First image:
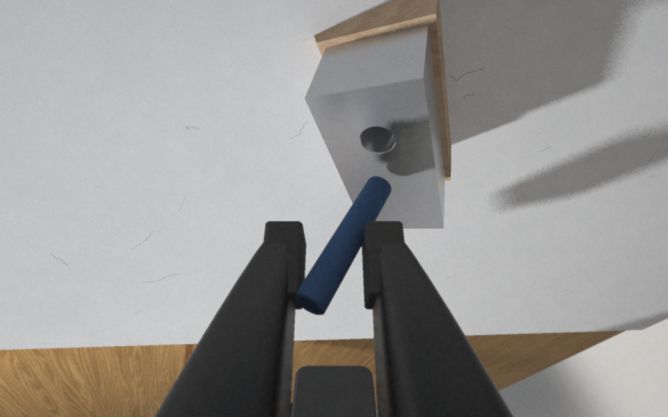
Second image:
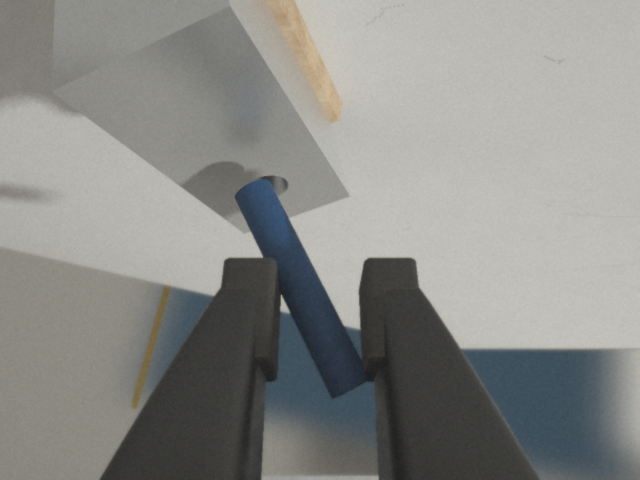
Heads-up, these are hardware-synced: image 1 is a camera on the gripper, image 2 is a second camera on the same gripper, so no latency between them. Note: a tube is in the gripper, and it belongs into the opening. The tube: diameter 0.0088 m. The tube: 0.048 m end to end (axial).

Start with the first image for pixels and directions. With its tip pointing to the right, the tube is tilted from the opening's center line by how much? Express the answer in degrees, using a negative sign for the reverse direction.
15

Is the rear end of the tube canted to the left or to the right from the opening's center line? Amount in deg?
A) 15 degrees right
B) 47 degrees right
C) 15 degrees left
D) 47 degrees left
C

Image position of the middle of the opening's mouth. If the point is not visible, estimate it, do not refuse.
(377, 140)

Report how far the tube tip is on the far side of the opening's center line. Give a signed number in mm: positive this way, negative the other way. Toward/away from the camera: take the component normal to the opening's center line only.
13

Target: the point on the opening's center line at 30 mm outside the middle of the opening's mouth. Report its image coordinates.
(362, 217)

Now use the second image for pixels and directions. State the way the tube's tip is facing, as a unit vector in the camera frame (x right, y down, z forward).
[-0.45, -0.85, 0.26]

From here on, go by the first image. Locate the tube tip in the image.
(379, 186)

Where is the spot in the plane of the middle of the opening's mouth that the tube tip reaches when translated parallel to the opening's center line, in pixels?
(382, 169)

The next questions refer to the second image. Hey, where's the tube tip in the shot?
(252, 190)

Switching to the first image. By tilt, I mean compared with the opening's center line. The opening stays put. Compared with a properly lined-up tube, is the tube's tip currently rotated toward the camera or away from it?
The tip is rotated 7° away from the camera.

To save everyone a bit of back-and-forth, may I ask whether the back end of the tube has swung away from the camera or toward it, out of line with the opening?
Toward

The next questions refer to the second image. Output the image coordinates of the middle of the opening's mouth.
(266, 188)

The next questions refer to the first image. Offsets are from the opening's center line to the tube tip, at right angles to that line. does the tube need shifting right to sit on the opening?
no

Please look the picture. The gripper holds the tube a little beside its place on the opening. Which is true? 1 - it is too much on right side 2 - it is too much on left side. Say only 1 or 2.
1

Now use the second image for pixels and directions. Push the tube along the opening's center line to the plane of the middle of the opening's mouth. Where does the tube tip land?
(247, 161)

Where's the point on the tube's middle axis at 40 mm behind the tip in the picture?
(333, 353)

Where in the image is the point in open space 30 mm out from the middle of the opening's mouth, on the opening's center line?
(287, 297)

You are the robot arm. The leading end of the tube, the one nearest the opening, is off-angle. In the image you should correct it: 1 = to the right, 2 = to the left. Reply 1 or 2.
1

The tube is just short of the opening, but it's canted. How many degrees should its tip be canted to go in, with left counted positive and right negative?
-15°
